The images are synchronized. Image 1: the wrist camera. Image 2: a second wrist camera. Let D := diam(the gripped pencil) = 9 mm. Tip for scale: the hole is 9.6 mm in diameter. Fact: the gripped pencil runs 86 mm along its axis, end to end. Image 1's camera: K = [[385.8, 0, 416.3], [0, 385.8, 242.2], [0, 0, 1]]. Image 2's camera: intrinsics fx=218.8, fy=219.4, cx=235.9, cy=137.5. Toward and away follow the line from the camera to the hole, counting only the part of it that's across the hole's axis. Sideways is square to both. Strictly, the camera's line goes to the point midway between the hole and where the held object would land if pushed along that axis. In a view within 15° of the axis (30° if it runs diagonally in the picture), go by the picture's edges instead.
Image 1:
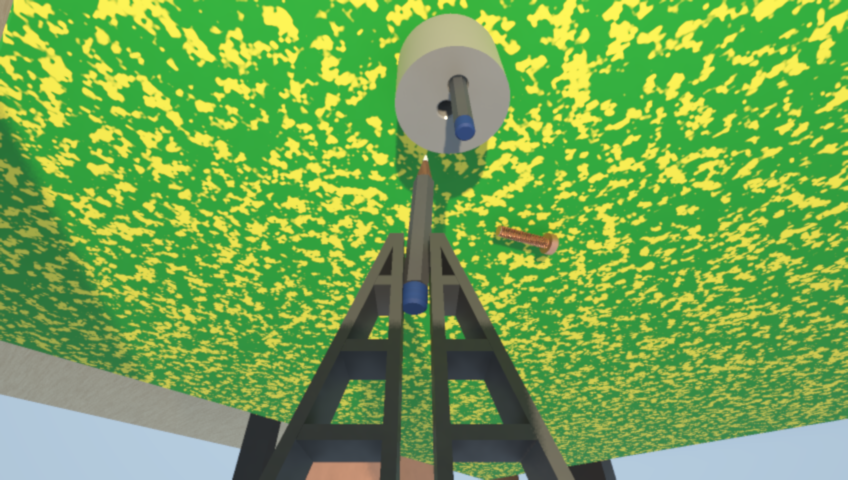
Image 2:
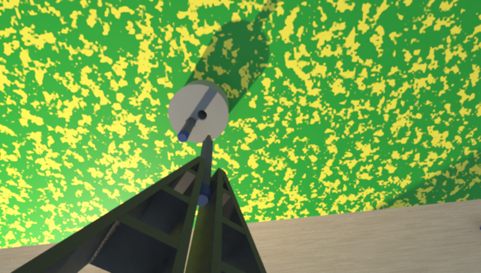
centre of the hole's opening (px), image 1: (446,109)
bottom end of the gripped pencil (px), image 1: (425,156)
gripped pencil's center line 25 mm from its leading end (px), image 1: (423,189)
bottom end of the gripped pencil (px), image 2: (209,133)
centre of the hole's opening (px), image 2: (202,115)
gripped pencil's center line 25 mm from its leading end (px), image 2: (207,146)
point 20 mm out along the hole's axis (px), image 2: (199,120)
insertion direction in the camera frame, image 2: [-0.03, -0.35, 0.94]
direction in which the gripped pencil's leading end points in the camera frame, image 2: [-0.07, -0.40, 0.91]
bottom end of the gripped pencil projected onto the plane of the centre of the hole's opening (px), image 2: (212,120)
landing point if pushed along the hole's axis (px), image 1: (424,111)
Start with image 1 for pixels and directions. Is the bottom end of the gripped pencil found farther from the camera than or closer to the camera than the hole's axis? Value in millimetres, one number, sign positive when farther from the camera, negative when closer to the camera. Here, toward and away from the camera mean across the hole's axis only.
0.2
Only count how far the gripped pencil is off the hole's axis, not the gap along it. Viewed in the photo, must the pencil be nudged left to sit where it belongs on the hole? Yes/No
No
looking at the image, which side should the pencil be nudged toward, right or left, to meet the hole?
right
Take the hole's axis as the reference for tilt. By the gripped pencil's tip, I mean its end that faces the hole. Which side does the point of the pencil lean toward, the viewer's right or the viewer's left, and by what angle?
The viewer's right, 3°
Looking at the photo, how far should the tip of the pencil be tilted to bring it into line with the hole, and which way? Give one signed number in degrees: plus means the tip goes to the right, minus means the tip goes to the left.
-3°
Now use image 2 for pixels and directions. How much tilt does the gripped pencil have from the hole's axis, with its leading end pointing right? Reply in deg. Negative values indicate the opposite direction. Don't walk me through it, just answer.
-3
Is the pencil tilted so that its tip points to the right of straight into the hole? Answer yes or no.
no
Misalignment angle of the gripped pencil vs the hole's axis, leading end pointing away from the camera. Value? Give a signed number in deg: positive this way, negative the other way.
-2
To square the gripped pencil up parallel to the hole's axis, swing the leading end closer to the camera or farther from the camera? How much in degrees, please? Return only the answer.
2° farther
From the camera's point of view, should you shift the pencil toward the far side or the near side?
The near side
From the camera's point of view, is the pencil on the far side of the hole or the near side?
The far side
